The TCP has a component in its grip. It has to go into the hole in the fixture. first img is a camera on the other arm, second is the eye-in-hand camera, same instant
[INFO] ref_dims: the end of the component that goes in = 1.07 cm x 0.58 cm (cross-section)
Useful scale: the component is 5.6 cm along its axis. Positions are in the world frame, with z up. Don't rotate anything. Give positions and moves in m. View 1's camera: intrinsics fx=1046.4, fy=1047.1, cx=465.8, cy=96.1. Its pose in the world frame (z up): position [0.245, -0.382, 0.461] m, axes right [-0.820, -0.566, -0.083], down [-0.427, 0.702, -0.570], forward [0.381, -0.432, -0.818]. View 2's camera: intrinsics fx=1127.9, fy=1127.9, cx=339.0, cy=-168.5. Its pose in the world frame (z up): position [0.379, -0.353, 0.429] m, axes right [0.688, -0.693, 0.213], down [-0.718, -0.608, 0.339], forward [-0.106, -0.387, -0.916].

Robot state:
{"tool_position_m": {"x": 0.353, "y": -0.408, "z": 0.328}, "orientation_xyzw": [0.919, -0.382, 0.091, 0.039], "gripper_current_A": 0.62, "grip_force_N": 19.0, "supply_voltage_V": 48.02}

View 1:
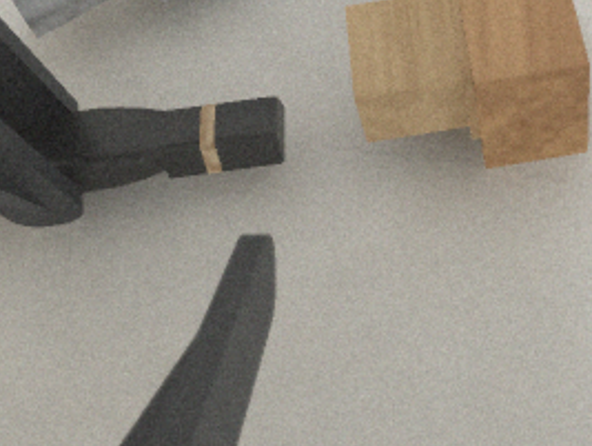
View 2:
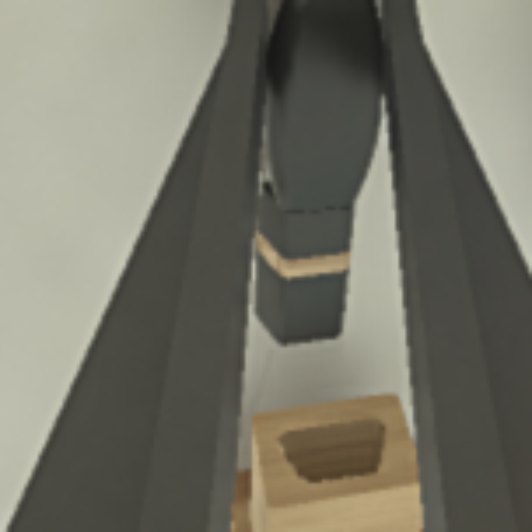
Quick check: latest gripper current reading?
0.62 A
